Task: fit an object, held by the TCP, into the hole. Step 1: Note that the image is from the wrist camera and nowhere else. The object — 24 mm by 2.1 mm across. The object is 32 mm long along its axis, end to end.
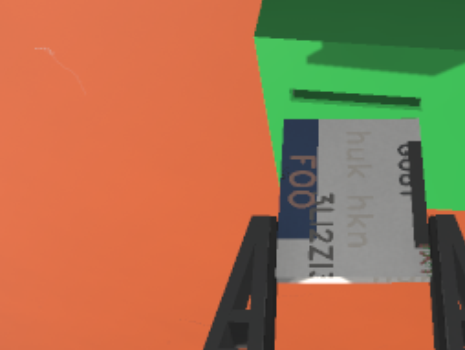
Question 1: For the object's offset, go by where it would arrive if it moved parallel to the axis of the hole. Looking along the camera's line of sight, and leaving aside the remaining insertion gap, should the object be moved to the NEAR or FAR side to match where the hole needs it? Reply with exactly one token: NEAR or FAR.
FAR
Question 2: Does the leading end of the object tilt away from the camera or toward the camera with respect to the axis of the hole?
away
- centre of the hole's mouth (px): (356, 100)
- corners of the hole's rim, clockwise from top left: (292, 90), (420, 99), (420, 108), (293, 100)
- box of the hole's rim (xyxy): [292, 90, 420, 108]
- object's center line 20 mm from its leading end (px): (352, 216)
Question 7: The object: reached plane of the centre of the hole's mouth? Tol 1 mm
no
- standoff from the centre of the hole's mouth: 11 mm
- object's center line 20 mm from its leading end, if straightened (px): (339, 221)
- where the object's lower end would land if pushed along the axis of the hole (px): (357, 73)
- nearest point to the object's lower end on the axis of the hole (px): (350, 147)
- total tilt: 8.1°
